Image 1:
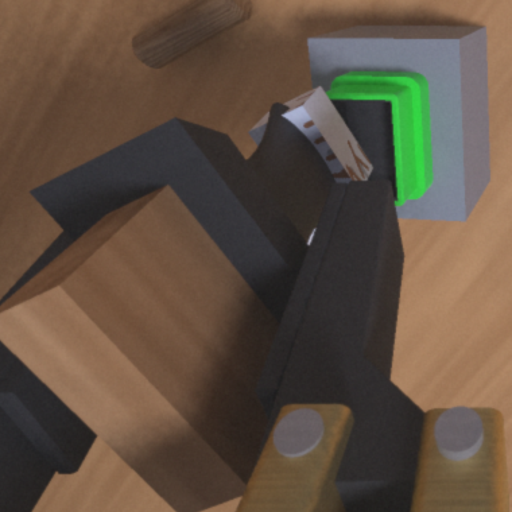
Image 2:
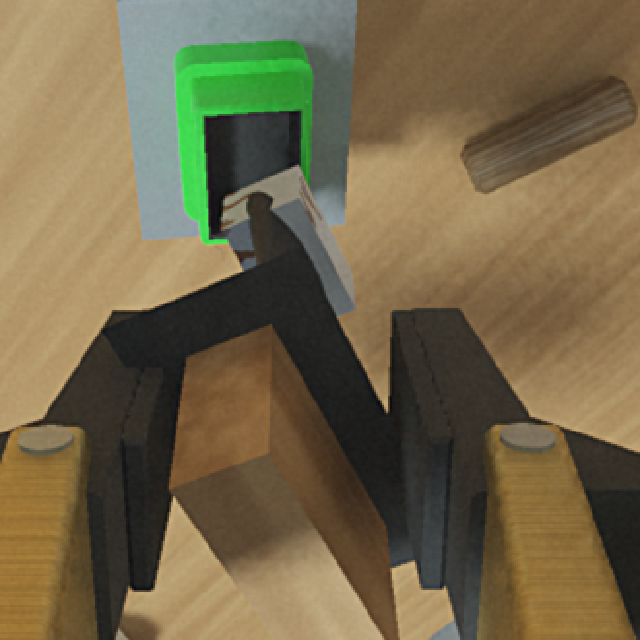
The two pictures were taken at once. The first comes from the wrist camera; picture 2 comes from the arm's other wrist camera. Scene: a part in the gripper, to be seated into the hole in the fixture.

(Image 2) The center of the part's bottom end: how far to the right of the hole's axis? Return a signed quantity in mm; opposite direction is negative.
3.7
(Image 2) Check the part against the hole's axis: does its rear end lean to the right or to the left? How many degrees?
left, 6 deg
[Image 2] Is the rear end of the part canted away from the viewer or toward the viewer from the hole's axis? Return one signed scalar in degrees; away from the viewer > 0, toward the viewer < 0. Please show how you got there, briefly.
If it were straight, the part would be seen about 37° from end-on
It's seen about 28° from end-on
Its rear end leans 37 - 28 = 9° toward the viewer, so its tip points away from the viewer
Final answer: -9
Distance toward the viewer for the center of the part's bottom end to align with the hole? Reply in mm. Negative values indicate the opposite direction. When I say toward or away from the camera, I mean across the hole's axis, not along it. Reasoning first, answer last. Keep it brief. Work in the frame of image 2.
Image 2: tip at [289, 232], hole at [253, 177]
Image 1: tip at [323, 137], hole at [362, 150]
Let g be the gap along the axis, d the offset away from image 2's camera, and s the offset to the right in image 2
s ≈ 3.7 mm
In image 2 it looks 9.3 mm out along the axis: 0.56 g + 0.83 d - 0.02 s = 9.3
In image 1 it looks 4.6 mm out along the axis: 0.46 g - 0.38 d + 0.8 s = 4.6
Solving: g = 8.3 mm, d = 5.7 mm
Final answer: 5.7
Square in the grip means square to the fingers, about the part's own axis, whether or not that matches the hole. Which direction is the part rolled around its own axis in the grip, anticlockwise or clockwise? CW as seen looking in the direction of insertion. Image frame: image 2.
anticlockwise
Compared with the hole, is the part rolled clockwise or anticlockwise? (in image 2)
anticlockwise
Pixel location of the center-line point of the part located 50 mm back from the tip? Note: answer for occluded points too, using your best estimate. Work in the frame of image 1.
[216, 287]
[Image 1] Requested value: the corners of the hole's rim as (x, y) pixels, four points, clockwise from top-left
[328, 101], [388, 103], [395, 198], [336, 195]
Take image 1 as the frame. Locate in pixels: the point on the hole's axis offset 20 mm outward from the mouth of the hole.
[321, 180]
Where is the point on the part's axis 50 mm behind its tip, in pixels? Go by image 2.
[292, 440]
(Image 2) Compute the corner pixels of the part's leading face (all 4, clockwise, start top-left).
[228, 195], [297, 165], [348, 267], [282, 294]
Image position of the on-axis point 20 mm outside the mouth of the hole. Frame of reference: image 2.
[269, 255]
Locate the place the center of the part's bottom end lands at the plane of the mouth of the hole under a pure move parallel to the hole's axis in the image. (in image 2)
[282, 202]
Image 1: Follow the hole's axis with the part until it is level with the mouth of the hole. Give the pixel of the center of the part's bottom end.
[340, 128]
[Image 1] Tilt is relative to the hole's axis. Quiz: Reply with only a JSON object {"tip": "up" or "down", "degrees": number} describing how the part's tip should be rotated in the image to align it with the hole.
{"tip": "down", "degrees": 9}
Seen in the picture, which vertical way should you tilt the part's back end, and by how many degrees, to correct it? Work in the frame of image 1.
Up, 9°
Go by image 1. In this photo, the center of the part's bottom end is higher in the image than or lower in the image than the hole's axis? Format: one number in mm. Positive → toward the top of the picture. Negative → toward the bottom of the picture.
5.0
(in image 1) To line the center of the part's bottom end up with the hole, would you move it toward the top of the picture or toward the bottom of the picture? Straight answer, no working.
down
